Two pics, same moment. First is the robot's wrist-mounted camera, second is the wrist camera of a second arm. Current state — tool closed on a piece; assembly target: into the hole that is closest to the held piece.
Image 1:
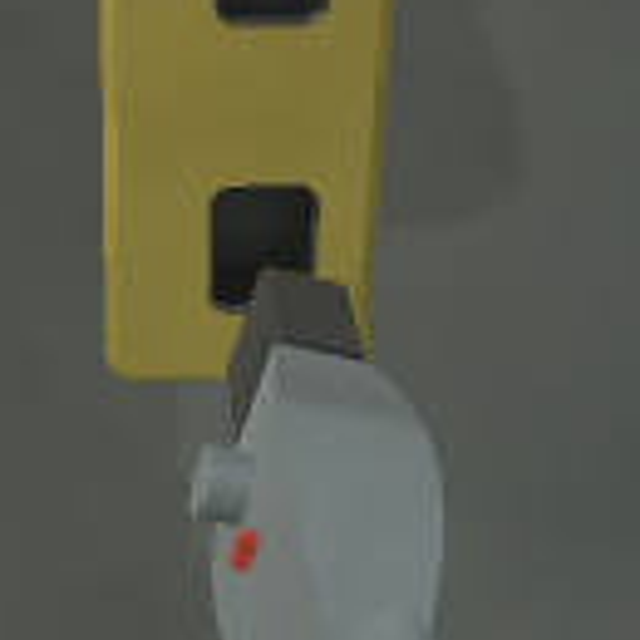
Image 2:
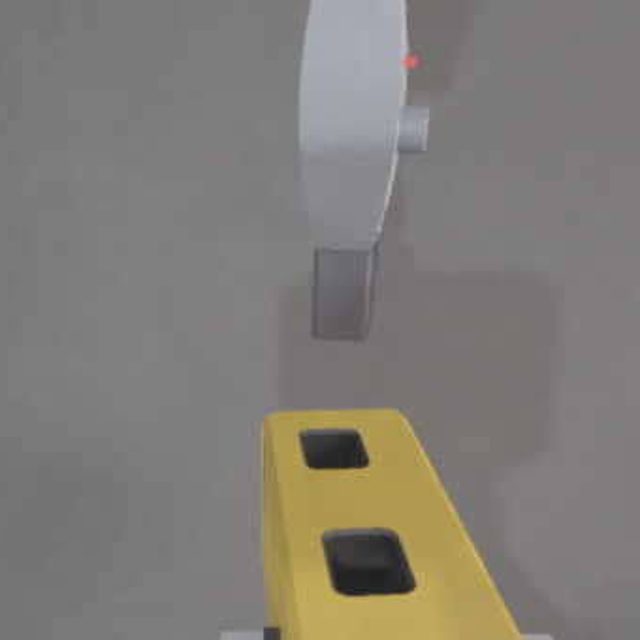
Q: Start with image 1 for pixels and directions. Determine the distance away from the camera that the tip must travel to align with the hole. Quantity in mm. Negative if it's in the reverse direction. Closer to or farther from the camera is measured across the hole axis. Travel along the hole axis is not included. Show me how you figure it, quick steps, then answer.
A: Image 1: tip at [285, 327], hole at [262, 250]
Image 2: tip at [343, 327], hole at [333, 447]
Let g be the gap along the axis, d the offset away from image 1's camera, and s the offset to the right in image 1
s ≈ 0.7 mm
In image 1 it looks 5.6 mm out along the axis: 0.47 g + 0.88 d = 5.6
In image 2 it looks 14.3 mm out along the axis: 0.88 g + 0.45 d - 0.17 s = 14.3
Solving: g = 18.1 mm, d = -3.3 mm
Answer: +3.3
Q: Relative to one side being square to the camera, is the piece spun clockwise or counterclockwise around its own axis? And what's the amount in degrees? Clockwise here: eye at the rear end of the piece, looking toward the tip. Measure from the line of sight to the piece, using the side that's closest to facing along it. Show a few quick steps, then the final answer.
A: Across its tip, its midline runs from [244, 317] to [326, 337]
Square to the camera, that would run from [243, 335] to [328, 319]
So it's rolled about 27° clockwise
Answer: clockwise, 27°
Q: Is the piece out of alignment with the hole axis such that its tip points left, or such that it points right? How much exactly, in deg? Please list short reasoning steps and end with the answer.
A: Tip at [285, 327]
30 mm back along its center line: [333, 591]
If it were straight, that would be at [333, 591]
The difference has a component of 0.2 px left
At about 17.75 px/mm, that's 0.2 / 17.75 = 0.0 mm
Its rear end leans asin(0.0 / 30) = 0° that way
Answer: 0°
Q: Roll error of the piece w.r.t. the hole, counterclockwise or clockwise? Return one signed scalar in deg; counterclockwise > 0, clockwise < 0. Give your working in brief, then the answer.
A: Across its tip, its midline runs from [244, 317] to [326, 337]
Matched to the hole, that would run from [242, 328] to [328, 326]
So it's rolled about 16° clockwise
Answer: -16
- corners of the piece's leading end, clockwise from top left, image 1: [263, 264], [346, 284], [306, 387], [226, 369]
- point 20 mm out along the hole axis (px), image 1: [285, 382]
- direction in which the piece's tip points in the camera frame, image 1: [-0.01, -0.54, 0.84]
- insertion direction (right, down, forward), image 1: [-0.01, -0.54, 0.84]
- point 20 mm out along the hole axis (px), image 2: [340, 304]
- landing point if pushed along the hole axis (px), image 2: [336, 460]
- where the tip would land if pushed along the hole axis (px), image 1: [264, 212]
